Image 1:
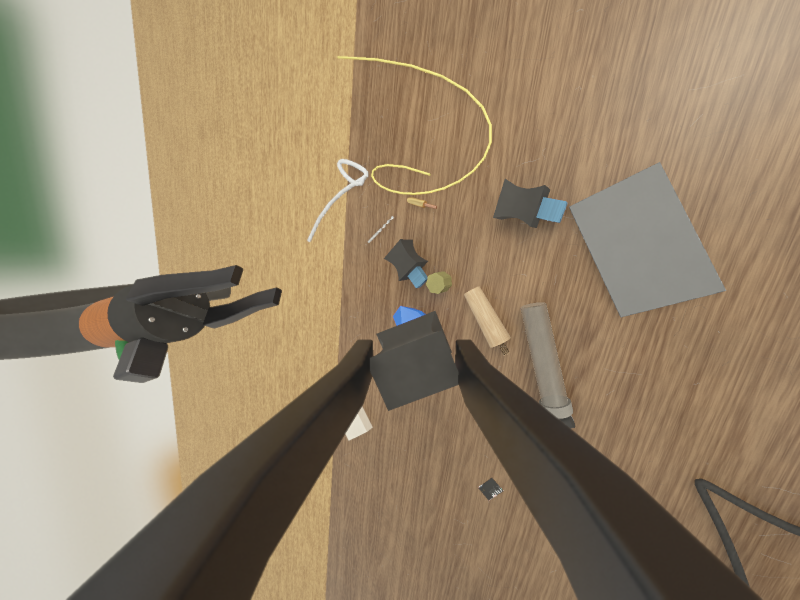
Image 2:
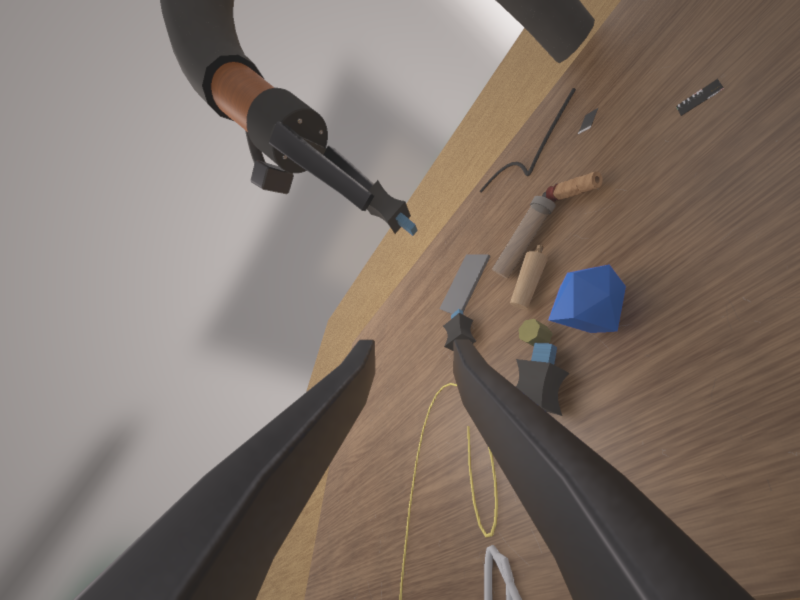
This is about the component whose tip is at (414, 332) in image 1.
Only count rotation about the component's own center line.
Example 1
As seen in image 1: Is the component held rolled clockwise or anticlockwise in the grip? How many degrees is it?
Anticlockwise, 22°
